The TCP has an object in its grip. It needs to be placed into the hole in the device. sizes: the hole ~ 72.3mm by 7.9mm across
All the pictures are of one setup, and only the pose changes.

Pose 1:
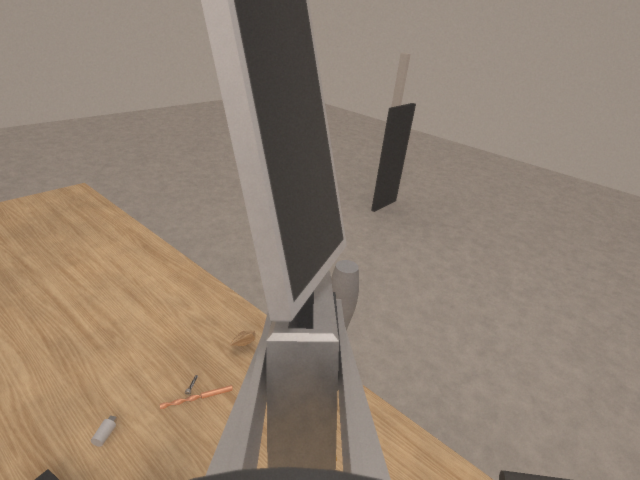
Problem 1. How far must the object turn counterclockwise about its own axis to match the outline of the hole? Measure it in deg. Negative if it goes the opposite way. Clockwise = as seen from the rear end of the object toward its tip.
18
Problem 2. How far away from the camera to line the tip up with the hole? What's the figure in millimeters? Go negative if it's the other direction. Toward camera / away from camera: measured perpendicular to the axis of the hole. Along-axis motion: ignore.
4.4
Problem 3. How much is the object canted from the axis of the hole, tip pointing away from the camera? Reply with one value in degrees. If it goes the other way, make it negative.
5
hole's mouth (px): (304, 292)

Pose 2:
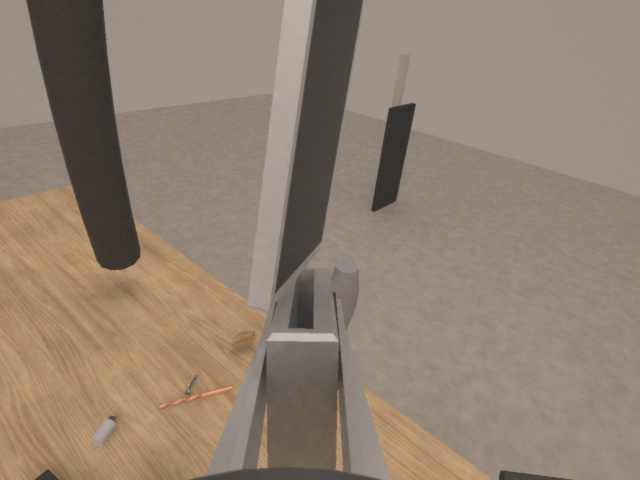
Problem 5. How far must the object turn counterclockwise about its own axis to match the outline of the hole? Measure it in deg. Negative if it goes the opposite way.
13
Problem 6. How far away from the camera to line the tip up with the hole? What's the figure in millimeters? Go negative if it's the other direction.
0.0
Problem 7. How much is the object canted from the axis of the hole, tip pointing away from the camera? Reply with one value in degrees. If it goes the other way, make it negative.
7
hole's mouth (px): (304, 292)

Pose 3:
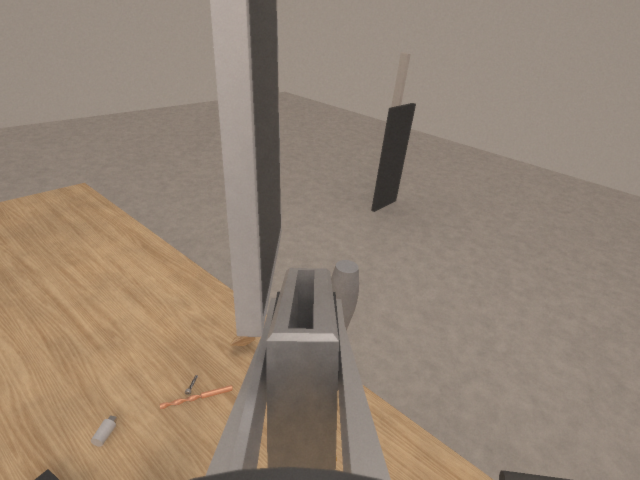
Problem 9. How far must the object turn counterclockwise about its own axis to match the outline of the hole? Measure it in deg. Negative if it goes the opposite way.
0
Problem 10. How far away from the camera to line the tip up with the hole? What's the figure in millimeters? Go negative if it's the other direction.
9.7
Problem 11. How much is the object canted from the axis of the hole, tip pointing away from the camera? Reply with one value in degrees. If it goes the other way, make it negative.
15
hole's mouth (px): (304, 292)

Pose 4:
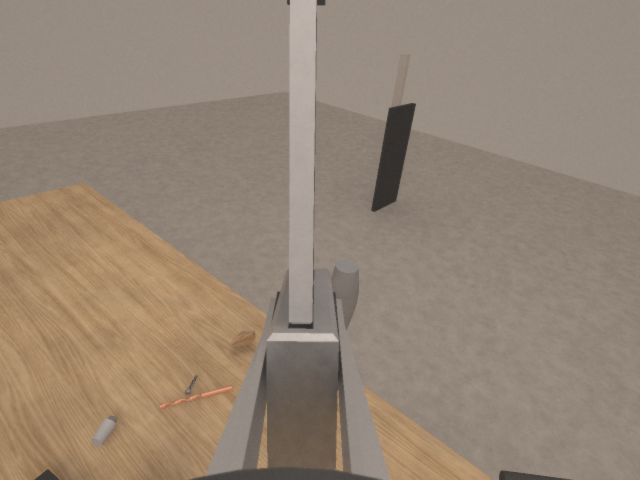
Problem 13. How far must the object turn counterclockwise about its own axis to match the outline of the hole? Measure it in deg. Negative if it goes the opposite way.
0
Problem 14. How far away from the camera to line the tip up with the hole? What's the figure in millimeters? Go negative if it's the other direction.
0.0
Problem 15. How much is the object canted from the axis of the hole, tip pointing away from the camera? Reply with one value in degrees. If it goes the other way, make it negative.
0
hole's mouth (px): (304, 292)

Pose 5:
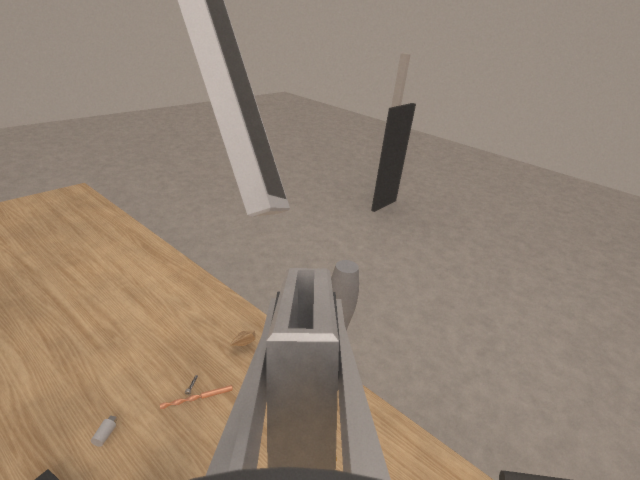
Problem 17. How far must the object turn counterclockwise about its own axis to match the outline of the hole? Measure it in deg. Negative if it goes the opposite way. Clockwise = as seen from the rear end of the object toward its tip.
0
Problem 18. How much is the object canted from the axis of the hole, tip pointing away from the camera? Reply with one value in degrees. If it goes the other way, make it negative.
-8
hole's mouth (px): (304, 292)

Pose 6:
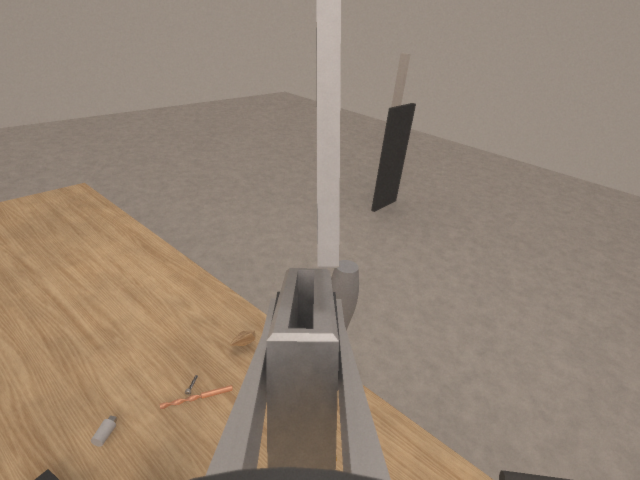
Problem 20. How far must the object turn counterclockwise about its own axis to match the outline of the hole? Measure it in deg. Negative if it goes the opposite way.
0
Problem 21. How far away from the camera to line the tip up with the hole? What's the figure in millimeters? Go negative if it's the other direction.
-11.7
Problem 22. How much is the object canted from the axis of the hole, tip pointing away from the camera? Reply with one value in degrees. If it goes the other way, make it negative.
0
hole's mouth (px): (304, 292)

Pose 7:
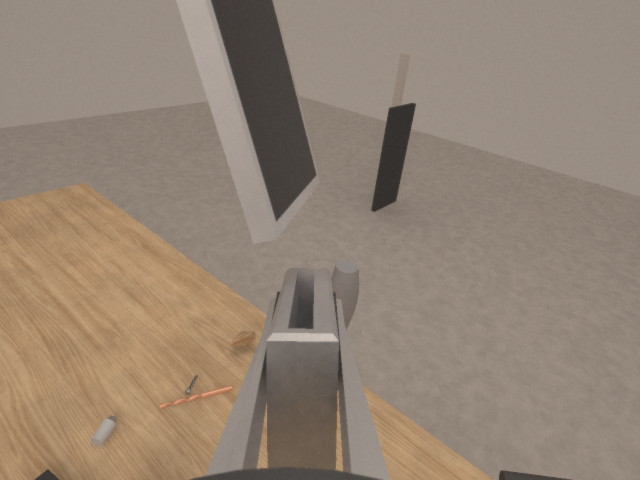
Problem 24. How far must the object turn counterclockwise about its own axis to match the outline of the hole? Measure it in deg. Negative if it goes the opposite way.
12
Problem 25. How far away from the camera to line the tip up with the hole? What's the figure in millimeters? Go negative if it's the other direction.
6.5
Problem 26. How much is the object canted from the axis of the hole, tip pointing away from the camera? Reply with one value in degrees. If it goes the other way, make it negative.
7
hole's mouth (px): (304, 292)
